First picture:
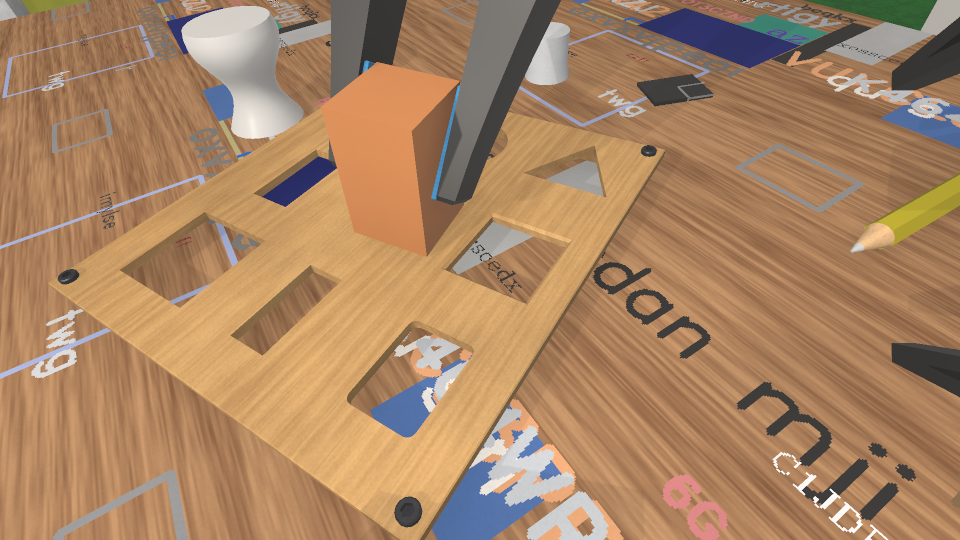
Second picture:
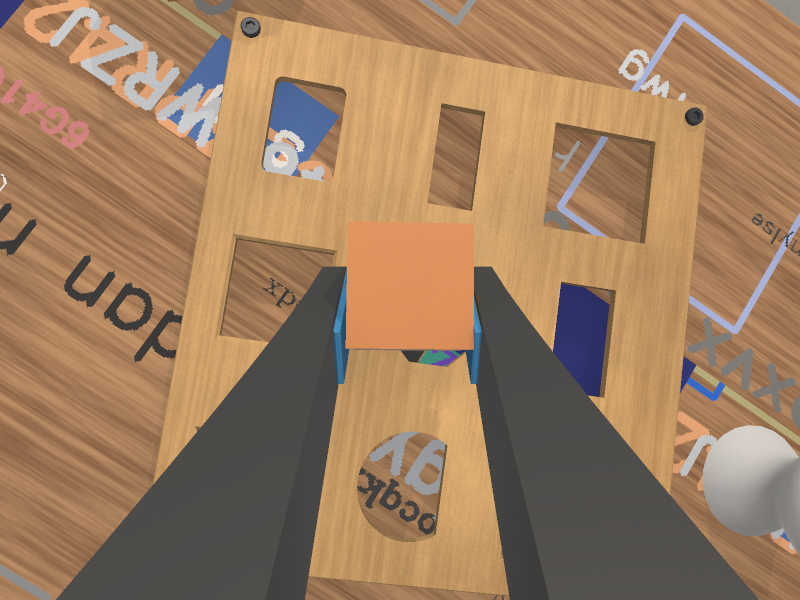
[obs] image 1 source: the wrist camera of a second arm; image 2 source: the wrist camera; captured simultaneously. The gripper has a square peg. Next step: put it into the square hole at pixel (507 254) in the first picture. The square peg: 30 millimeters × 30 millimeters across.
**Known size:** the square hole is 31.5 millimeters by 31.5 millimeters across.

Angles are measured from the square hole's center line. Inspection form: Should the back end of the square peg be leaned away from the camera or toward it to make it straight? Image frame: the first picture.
The back end should be leaned 3° away from the camera.

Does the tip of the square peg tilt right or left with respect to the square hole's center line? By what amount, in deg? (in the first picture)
Left, 4 deg

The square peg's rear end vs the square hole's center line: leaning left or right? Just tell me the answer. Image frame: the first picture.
Right

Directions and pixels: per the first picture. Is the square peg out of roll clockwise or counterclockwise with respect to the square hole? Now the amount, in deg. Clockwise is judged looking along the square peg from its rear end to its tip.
Counterclockwise, 8 deg

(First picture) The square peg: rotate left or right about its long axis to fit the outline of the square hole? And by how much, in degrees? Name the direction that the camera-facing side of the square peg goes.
Left, 8 deg

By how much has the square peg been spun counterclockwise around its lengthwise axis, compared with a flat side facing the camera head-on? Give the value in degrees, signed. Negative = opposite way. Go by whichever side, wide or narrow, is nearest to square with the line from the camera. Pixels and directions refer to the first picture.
-35

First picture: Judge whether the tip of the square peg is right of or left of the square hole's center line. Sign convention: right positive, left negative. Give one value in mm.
-32.9

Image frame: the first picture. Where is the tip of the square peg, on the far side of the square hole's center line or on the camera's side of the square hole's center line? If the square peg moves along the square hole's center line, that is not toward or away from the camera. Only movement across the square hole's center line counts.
Far side

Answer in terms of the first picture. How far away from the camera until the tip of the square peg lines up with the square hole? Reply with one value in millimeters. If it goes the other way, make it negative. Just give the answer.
-23.5
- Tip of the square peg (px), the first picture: [410, 218]
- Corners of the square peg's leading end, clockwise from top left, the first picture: [396, 184], [464, 204], [426, 257], [354, 232]
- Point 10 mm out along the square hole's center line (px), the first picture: [506, 232]
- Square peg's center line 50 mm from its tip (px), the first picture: [392, 94]
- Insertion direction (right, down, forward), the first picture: [0.07, 0.69, 0.72]
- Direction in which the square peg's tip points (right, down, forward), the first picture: [0.00, 0.66, 0.75]
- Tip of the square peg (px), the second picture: [403, 303]
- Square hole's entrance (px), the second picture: [277, 293]
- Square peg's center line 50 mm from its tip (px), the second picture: [410, 285]
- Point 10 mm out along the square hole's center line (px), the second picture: [274, 290]
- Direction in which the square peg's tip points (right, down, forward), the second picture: [-0.04, 0.09, 1.00]
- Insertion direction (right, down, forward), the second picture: [-0.12, 0.07, 0.99]
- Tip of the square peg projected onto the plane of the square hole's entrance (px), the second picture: [402, 304]
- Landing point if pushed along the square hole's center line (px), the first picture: [411, 223]

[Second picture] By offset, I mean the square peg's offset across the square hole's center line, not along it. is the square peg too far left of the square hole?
no

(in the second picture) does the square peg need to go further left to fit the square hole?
yes
